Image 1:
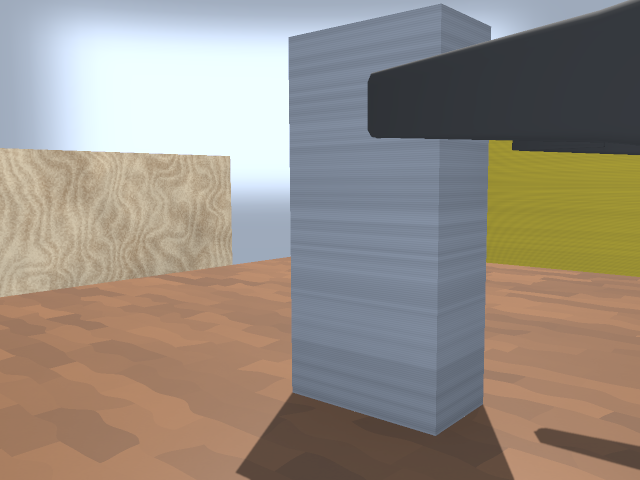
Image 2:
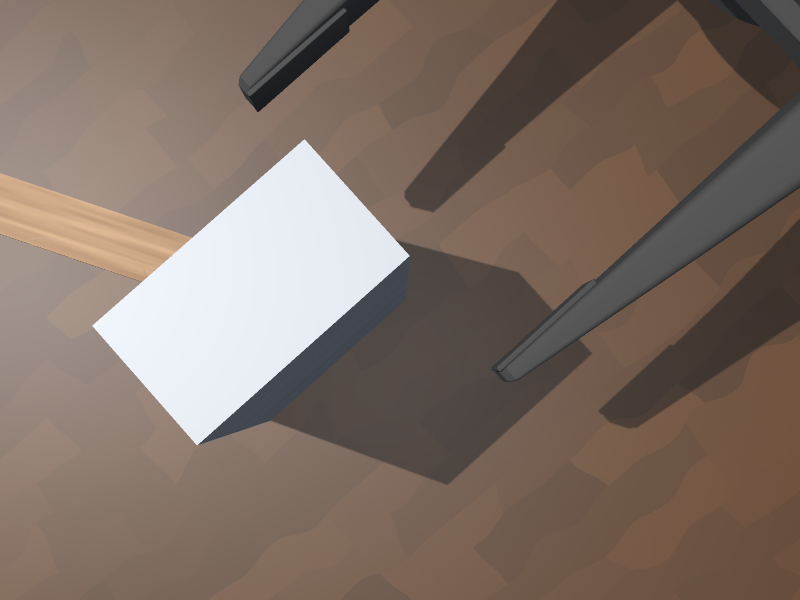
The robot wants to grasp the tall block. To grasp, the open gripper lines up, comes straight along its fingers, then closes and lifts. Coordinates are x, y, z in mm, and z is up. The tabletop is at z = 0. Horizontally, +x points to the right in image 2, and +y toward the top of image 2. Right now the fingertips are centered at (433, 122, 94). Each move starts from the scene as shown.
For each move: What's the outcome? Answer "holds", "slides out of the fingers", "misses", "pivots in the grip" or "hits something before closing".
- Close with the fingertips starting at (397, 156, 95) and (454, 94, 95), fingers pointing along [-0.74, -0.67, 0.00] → holds
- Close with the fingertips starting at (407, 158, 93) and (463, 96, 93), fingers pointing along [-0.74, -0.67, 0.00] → misses
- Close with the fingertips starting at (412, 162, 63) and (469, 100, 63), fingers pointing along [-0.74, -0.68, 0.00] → misses
